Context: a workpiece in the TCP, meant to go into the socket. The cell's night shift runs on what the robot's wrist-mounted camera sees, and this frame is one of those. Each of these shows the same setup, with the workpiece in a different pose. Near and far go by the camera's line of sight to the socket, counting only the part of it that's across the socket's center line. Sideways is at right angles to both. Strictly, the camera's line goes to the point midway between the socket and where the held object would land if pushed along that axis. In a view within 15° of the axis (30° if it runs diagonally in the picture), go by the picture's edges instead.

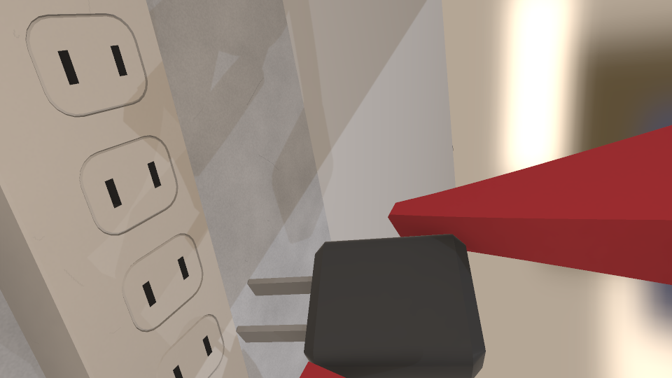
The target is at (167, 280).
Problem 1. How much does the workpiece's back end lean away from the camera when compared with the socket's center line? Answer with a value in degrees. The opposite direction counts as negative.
11
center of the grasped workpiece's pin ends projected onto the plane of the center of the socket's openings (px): (169, 294)

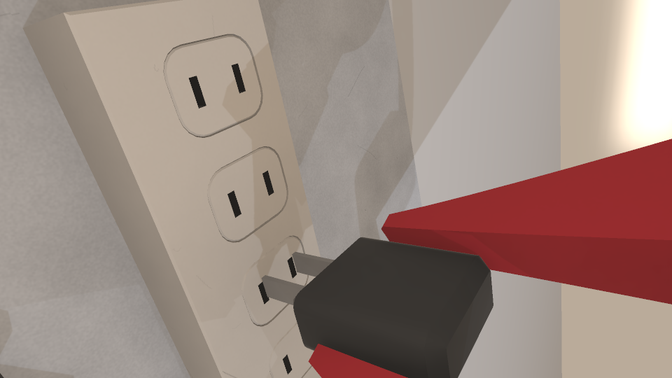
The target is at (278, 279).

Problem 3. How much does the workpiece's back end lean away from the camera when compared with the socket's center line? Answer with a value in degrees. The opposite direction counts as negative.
-2
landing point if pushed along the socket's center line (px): (272, 270)

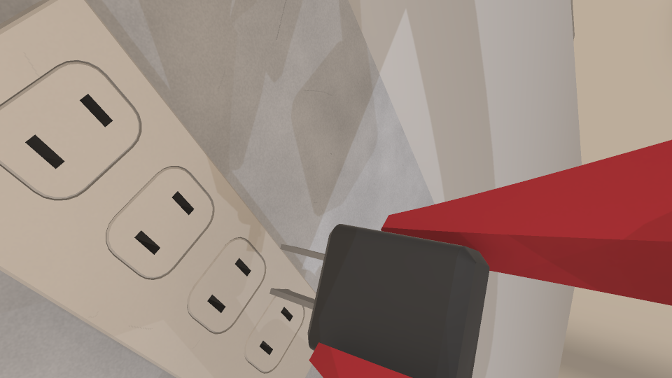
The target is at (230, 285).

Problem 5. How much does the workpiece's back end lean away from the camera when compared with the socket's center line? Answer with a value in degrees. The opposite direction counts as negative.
-2
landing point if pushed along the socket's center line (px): (254, 259)

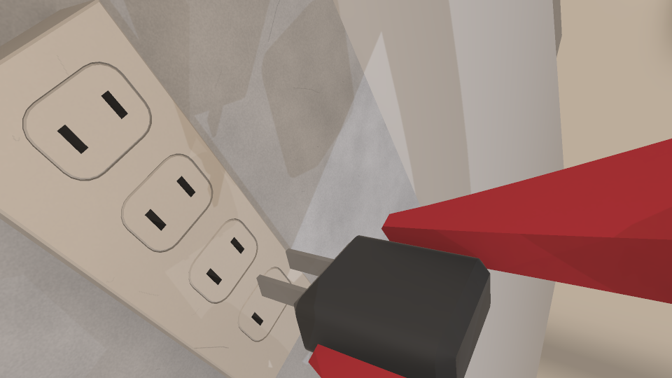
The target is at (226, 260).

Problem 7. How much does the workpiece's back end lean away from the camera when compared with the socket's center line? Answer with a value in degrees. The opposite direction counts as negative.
2
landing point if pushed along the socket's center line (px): (216, 251)

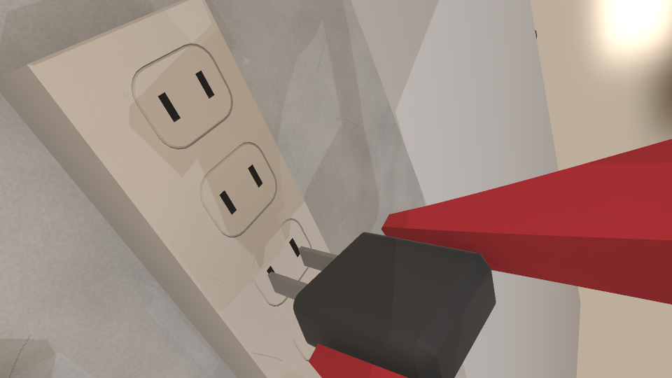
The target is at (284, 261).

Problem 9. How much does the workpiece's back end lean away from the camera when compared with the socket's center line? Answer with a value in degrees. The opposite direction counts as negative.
-5
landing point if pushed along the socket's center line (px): (267, 265)
